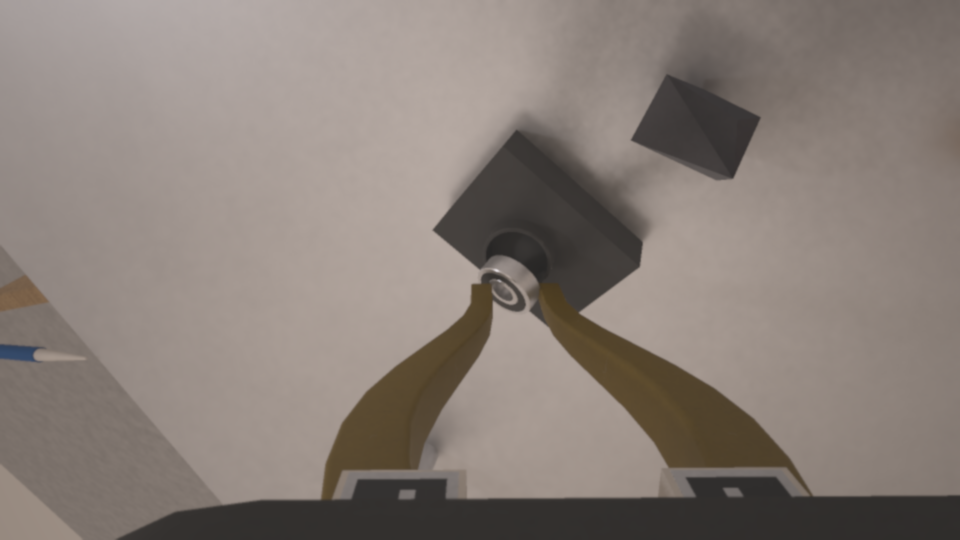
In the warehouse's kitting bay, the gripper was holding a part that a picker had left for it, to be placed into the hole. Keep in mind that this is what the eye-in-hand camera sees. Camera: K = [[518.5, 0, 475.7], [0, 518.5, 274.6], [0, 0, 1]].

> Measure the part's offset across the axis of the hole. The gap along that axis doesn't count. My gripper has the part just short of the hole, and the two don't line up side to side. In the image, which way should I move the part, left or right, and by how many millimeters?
Left, 2.0 mm
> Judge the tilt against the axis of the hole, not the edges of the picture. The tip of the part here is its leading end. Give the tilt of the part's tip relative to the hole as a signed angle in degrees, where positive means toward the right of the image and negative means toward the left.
+12°
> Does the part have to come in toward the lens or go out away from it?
in
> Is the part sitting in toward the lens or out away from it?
out
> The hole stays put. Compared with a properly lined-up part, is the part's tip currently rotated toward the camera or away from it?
The tip is rotated 22° toward the camera.
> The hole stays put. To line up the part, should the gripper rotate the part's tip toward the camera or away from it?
Rotate the tip 22° away from the camera.
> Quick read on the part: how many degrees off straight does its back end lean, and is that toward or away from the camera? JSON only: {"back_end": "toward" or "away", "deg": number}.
{"back_end": "away", "deg": 22}
